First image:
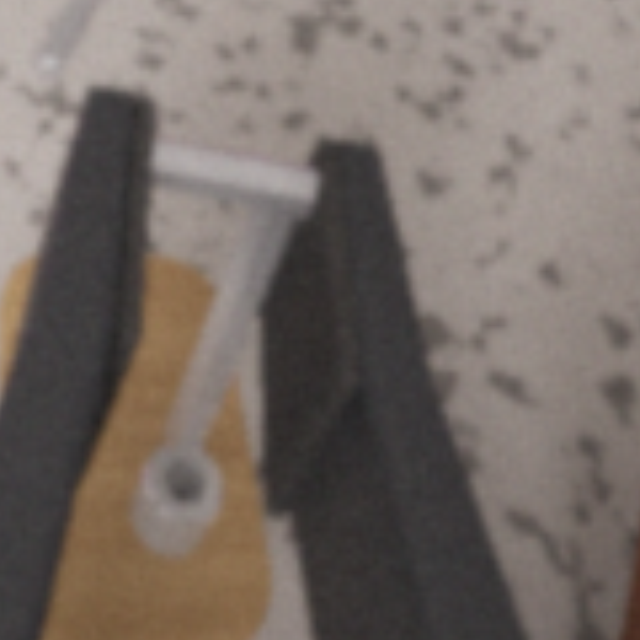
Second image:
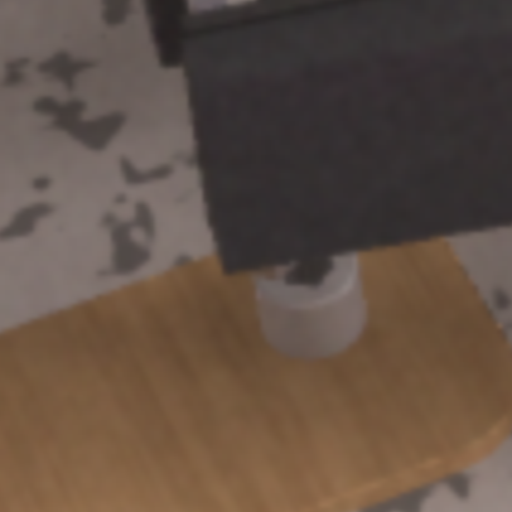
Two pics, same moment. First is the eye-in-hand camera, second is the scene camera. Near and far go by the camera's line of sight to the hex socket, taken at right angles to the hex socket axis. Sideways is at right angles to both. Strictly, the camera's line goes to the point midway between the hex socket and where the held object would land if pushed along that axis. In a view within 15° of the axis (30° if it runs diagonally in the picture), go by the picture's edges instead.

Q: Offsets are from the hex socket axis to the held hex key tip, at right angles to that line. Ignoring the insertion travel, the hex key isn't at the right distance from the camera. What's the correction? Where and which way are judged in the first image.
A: Bring it closer to the camera.
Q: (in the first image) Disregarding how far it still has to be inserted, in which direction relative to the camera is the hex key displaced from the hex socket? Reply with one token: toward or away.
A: away
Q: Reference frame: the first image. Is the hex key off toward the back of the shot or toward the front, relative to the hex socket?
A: Toward the back
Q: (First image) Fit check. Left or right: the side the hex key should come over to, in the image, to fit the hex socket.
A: Right
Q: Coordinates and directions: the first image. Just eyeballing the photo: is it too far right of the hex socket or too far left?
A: It's too far left.
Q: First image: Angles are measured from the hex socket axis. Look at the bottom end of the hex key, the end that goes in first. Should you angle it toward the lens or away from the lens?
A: away
